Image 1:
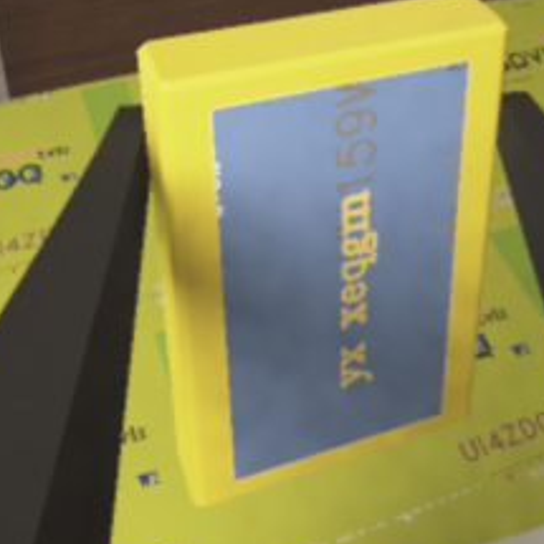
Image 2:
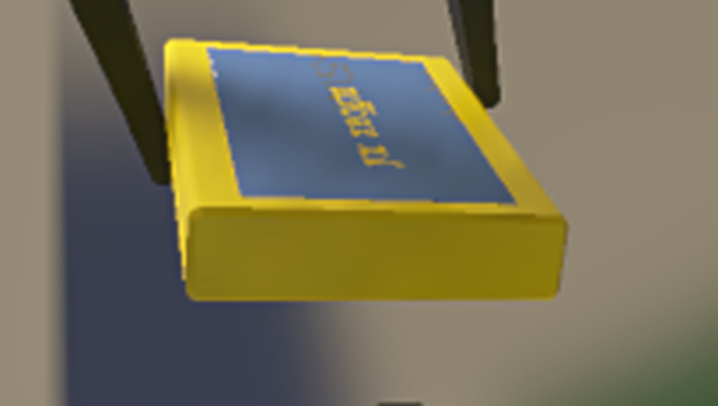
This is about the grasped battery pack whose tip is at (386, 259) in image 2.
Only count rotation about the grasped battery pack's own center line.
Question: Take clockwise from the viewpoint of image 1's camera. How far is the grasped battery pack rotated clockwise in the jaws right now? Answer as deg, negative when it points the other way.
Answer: -17
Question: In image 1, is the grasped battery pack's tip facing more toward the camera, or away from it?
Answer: Away
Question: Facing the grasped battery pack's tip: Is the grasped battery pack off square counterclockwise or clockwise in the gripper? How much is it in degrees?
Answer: 17 deg clockwise
